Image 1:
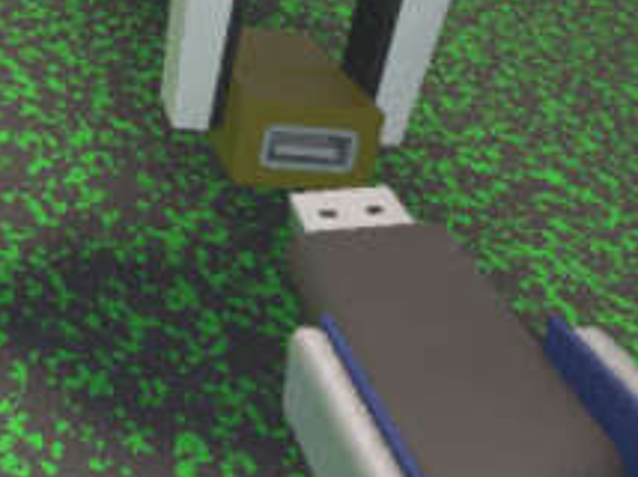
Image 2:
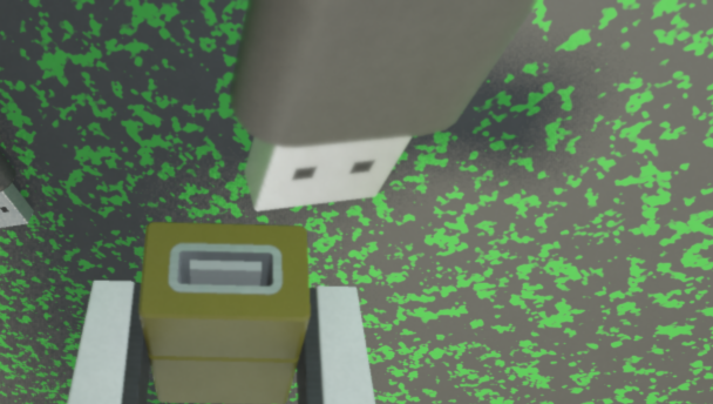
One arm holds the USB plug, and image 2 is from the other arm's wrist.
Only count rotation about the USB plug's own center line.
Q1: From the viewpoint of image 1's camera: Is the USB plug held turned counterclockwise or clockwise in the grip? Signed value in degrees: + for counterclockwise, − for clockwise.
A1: +9

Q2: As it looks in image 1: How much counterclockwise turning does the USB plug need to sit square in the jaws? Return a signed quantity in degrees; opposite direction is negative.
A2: -9

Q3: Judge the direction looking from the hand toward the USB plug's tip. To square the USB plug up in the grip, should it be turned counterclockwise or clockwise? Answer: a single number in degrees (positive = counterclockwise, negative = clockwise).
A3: -9

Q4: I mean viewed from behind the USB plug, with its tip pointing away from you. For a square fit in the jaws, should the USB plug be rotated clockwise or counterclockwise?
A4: clockwise

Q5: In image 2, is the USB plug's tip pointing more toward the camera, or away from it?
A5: away
